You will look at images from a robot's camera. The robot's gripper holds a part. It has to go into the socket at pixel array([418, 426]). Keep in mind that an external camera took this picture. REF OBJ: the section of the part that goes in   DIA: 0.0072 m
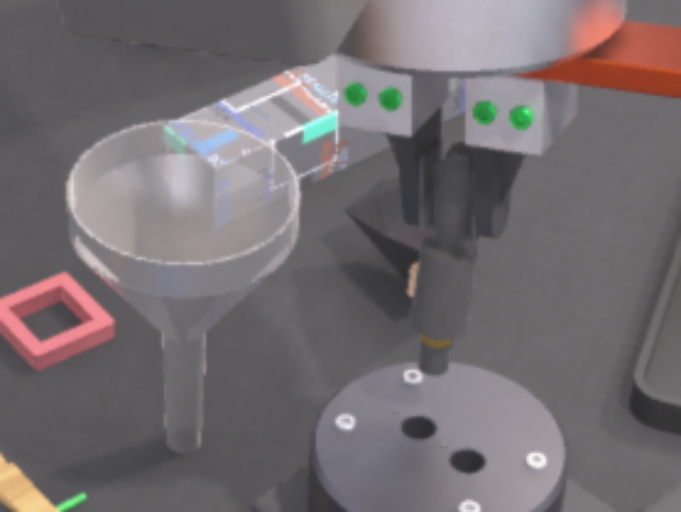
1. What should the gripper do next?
Swing the part's top 2 degrees to the left and 8 degrees toward the viewer, pivoting on its tip. Move the part 1.9 mm to the left and 6.3 mm toward the viewer. Then slide it straight in.
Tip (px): (432, 367)
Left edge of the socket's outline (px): (401, 425)
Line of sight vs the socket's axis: 47 degrees
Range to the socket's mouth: 58.1 cm
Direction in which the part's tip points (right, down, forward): [-0.08, 0.77, 0.63]
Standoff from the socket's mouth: 13.2 mm
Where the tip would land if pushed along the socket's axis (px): (428, 409)
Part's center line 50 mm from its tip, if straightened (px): (449, 194)
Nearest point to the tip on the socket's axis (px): (422, 385)
